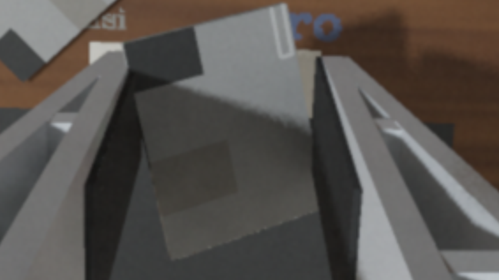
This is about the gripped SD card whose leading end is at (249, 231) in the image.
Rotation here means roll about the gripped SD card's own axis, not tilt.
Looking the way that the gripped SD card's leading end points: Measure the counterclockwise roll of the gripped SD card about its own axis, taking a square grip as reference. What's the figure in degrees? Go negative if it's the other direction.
17
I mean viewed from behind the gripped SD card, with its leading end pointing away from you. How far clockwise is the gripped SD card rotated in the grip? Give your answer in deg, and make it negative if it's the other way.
-17
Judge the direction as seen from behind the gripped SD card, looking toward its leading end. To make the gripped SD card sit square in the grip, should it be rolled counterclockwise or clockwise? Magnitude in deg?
17° clockwise
